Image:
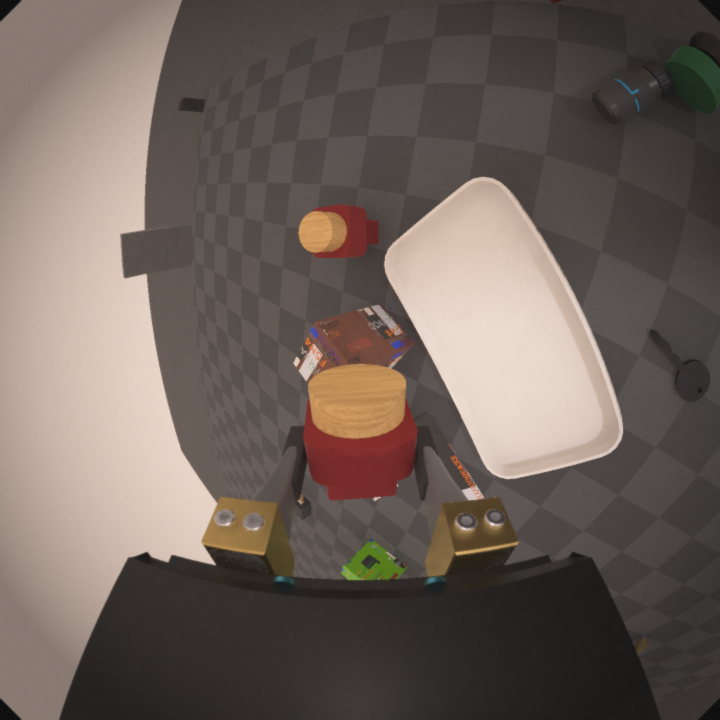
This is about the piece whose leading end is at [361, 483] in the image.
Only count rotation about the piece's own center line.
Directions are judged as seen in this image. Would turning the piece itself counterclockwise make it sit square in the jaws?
no
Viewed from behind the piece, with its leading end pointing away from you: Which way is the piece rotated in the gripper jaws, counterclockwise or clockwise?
counterclockwise
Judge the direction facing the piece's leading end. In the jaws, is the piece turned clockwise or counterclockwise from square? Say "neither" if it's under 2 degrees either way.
clockwise
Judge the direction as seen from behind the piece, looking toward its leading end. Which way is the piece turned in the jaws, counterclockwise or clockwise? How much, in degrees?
counterclockwise, 4 degrees
